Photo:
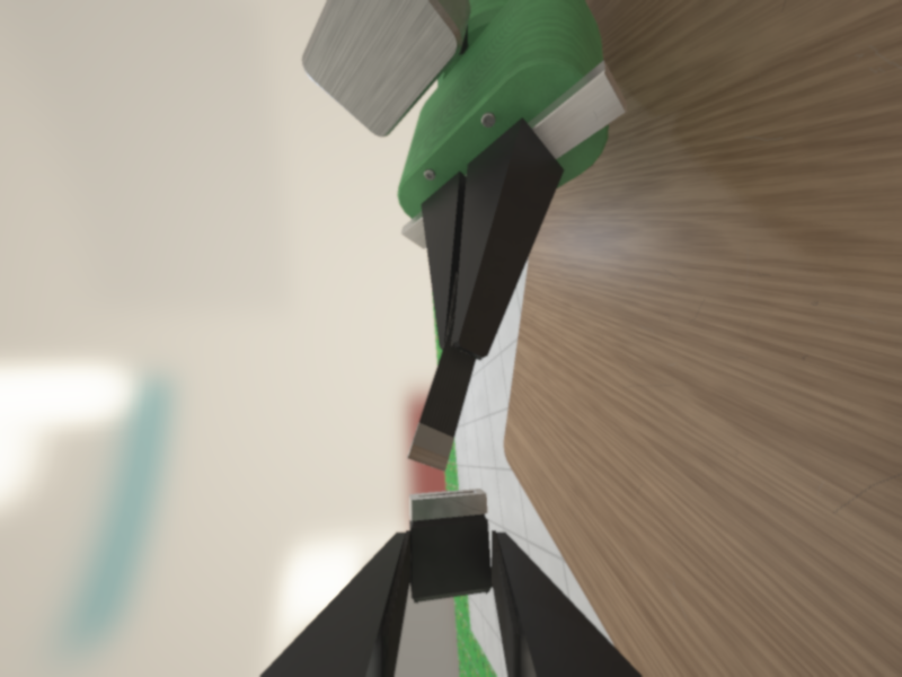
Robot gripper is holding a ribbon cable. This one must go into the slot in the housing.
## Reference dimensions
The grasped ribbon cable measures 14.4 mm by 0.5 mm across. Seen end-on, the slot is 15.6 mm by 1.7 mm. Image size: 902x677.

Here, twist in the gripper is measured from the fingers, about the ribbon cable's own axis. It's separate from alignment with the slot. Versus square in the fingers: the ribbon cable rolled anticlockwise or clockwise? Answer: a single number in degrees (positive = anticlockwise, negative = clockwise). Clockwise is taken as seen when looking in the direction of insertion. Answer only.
0

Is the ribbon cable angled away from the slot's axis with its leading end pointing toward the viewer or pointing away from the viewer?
toward

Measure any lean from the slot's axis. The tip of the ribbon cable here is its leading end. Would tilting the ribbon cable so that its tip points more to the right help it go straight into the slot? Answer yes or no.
yes

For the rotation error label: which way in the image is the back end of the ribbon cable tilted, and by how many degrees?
Right, 19°

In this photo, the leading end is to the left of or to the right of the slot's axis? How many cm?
left, 0.6 cm

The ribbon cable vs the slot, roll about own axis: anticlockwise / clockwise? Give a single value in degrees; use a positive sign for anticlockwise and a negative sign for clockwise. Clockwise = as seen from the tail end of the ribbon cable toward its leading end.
31

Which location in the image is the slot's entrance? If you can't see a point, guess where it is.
(447, 493)

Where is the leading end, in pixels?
(426, 465)

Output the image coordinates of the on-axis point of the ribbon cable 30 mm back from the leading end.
(455, 369)

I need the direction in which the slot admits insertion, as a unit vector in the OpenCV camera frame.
[0.04, 0.97, -0.25]

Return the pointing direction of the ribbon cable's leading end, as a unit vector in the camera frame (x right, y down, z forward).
[-0.28, 0.87, -0.40]

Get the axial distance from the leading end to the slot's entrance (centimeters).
0.8 cm

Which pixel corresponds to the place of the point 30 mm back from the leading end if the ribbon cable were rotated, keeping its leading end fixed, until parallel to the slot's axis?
(424, 361)

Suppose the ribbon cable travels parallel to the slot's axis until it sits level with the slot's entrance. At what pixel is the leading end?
(427, 495)
